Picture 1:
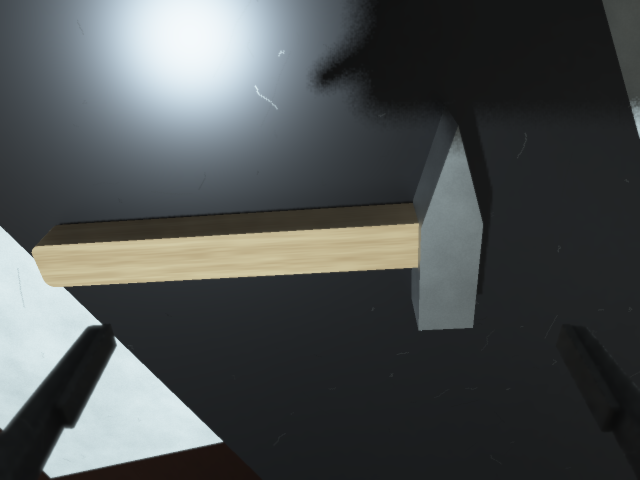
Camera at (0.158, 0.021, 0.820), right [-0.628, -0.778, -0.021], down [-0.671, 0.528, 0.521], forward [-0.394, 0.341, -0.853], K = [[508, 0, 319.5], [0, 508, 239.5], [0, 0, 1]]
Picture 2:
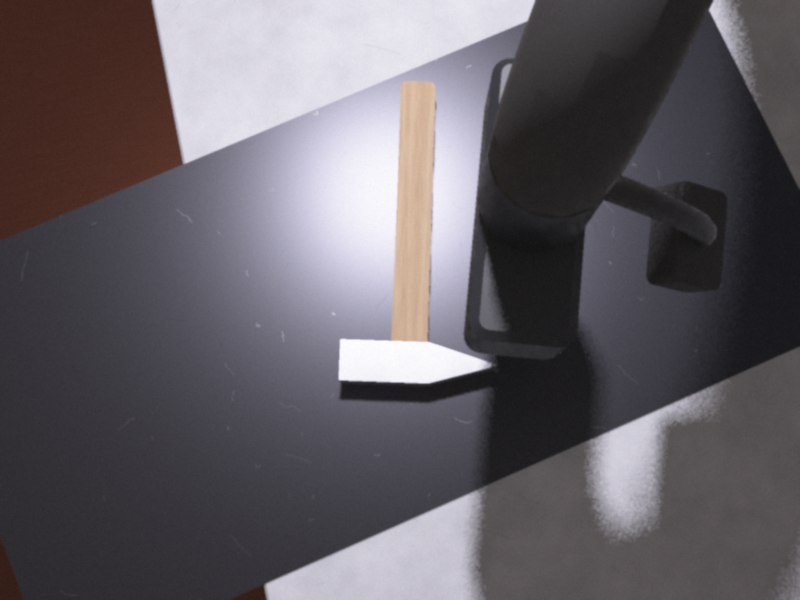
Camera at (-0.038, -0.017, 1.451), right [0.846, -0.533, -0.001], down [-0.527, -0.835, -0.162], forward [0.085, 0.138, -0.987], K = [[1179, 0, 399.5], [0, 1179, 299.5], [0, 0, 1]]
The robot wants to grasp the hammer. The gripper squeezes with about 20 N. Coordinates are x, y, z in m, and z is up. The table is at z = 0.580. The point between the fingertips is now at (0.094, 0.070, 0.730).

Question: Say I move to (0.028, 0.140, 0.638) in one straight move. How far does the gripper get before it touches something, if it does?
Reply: All the way
